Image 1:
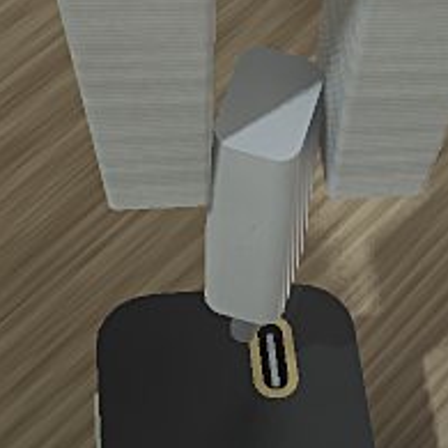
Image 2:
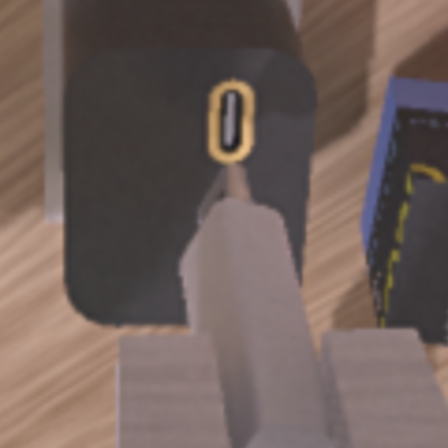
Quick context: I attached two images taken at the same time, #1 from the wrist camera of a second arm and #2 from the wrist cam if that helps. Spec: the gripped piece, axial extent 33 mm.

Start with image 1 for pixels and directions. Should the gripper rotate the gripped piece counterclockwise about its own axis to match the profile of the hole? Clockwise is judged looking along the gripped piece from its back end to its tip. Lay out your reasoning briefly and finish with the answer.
Across its tip, its midline runs from [239, 303] to [263, 310]
Matched to the hole, that would run from [239, 308] to [264, 306]
So it's rolled about 22° clockwise
Answer: yes
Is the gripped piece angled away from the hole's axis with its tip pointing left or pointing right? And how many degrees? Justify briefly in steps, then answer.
Tip at [251, 307]
30 mm back along its center line: [267, 129]
If it were straight, that would be at [252, 94]
The difference has a component of 15.8 px right
At about 12.66 px/mm, that's 15.8 / 12.66 = 1.2 mm
Its back end leans asin(1.2 / 30) = 2° that way, so its tip points left
Answer: 2 degrees left
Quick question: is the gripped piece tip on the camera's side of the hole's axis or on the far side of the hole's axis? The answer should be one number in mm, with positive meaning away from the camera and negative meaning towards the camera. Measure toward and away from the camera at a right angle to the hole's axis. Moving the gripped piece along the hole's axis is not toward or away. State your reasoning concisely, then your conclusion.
Image 1: tip at [251, 307], hole at [272, 356]
Image 2: tip at [220, 191], hole at [230, 122]
Let g be the gap along the axis, d the offset away from image 1's camera, and s the offset to the right in image 1
s ≈ -2.3 mm
In image 1 it looks 4.8 mm out along the axis: 0.53 g + 0.85 d + 0.01 s = 4.8
In image 2 it looks 6.8 mm out along the axis: 0.55 g - 0.79 d + 0.29 s = 6.8
Solving: g = 11.5 mm, d = -1.5 mm
Answer: -1.5
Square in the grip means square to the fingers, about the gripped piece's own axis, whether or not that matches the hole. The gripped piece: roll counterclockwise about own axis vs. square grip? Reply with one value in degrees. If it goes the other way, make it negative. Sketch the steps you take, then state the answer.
Across its tip, its midline runs from [239, 303] to [263, 310]
Square in the fingers, that would run from [239, 308] to [264, 306]
So it's rolled about 22° clockwise
Answer: -22
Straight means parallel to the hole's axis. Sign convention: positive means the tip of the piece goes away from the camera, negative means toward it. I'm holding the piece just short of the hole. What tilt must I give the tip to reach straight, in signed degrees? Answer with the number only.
-6
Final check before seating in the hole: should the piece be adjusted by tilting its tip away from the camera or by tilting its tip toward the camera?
It should be adjusted by tilting its tip 6° toward the camera.
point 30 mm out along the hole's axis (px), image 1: [278, 174]
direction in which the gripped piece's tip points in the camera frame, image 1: [-0.13, 0.41, 0.90]
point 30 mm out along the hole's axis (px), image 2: [271, 299]
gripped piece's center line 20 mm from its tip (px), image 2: [250, 340]
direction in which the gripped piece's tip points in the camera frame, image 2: [-0.02, -0.51, 0.86]
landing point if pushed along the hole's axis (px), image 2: [208, 131]
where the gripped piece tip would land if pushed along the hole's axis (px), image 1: [251, 367]
